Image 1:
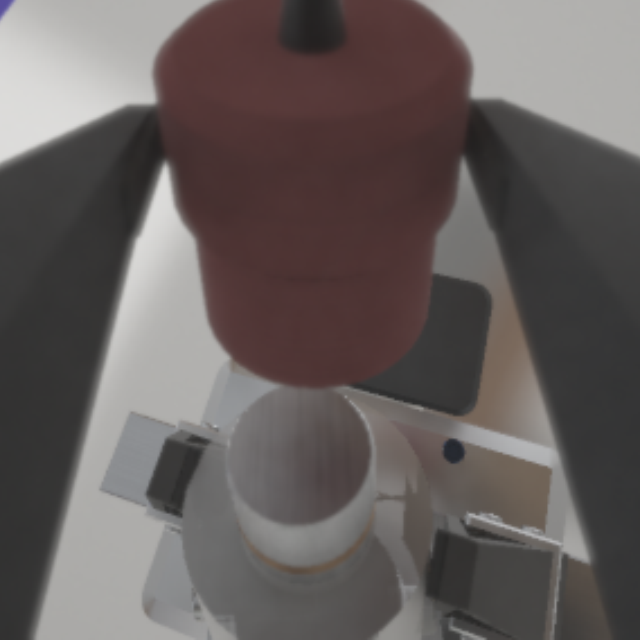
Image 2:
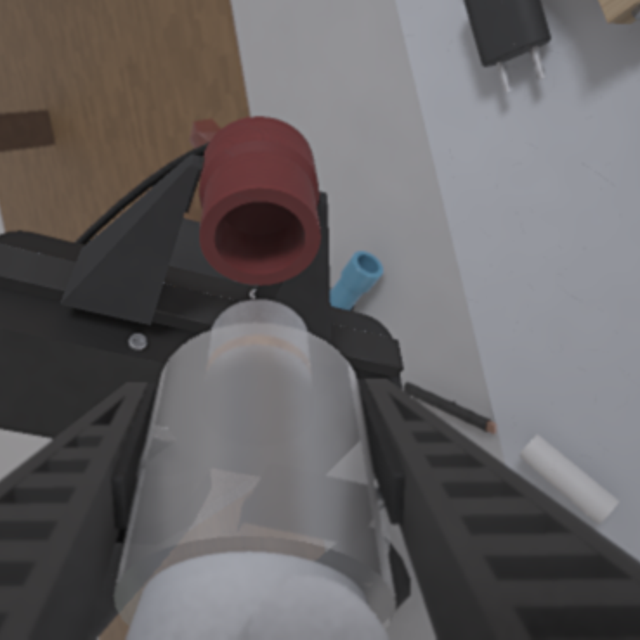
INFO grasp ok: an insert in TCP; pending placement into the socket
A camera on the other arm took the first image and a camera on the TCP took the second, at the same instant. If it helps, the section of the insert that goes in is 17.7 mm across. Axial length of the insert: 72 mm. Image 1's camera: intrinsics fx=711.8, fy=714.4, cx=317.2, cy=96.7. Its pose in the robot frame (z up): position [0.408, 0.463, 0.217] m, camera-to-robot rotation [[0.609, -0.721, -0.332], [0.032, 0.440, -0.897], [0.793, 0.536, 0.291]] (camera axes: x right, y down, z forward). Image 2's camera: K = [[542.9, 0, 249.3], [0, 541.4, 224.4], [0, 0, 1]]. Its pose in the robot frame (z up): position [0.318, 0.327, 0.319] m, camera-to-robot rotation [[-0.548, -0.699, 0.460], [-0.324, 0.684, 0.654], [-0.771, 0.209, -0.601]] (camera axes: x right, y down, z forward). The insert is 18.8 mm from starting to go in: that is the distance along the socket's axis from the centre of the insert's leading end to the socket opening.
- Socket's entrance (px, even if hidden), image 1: (316, 288)
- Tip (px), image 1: (299, 448)
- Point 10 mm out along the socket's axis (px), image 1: (317, 345)
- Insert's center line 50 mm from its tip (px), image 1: (319, 612)
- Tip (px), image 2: (259, 334)
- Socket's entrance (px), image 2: (259, 239)
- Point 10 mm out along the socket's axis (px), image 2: (260, 271)
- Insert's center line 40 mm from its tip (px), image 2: (254, 564)
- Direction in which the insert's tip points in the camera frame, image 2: [0.03, -0.54, 0.84]
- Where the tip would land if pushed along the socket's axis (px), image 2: (258, 269)
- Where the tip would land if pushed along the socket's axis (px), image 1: (295, 347)
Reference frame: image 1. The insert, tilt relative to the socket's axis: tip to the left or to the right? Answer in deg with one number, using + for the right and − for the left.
-2
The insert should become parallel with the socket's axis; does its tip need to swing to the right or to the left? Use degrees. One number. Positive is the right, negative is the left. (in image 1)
+2
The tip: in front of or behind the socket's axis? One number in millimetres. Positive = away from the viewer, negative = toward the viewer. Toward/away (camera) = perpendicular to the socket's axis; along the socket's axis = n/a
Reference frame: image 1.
-7.5
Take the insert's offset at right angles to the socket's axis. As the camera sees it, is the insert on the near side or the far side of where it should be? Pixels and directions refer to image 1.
the near side
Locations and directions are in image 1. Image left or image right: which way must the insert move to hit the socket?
Image right
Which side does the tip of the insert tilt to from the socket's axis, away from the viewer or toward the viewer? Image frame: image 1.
Toward
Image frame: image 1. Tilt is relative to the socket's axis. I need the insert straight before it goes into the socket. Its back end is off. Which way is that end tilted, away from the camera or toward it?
Away from the camera.
